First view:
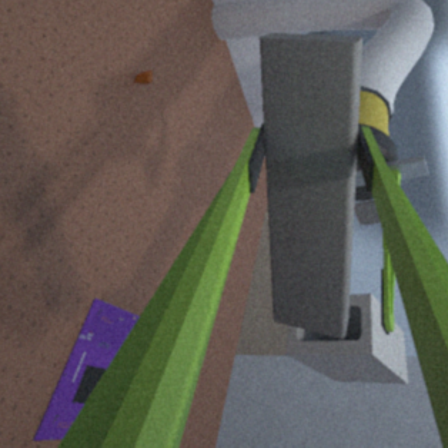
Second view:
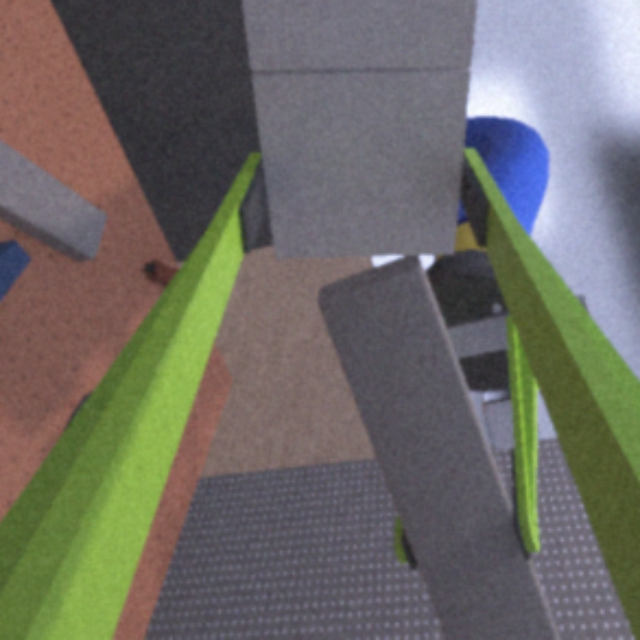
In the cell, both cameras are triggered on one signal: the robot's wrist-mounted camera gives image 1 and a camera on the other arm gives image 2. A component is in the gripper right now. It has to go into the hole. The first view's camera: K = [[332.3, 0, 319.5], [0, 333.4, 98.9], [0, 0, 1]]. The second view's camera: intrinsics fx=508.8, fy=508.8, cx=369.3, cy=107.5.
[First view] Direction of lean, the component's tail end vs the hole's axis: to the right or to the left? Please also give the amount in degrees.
Right, 21 degrees
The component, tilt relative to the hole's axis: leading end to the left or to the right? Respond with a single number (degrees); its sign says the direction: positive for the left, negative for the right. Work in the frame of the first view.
21
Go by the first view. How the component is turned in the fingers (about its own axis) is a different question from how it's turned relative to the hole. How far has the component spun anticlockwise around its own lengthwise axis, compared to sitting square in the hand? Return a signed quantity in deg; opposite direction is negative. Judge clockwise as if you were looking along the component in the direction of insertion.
-15
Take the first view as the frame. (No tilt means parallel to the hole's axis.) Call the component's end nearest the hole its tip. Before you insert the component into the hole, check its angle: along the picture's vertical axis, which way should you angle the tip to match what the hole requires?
Up
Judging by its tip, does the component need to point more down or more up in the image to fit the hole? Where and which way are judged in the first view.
up
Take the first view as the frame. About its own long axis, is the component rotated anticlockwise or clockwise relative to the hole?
Clockwise
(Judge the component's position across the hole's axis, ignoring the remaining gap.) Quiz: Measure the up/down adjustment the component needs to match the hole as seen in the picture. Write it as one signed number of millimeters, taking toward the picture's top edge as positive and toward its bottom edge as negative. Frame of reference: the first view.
+4.1 mm
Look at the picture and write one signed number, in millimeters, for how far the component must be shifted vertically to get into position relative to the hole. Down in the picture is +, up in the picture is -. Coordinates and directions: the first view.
-4.1 mm
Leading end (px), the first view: (311, 316)
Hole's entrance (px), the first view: (328, 323)
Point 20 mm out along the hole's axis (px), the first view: (314, 311)
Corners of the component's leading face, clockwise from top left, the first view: (281, 296), (349, 311), (344, 339), (271, 321)
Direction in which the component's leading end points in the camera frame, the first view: [-0.01, 0.95, 0.32]
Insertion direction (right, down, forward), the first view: [0.38, 0.70, 0.60]
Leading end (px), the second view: (369, 276)
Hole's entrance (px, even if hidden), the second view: (364, 223)
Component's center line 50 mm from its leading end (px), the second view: (418, 408)
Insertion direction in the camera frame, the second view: [-0.01, -0.88, -0.47]
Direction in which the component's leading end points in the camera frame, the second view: [-0.35, -0.94, -0.05]
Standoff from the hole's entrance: 27.0 mm
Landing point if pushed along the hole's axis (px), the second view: (368, 215)
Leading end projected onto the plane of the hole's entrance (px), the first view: (330, 331)
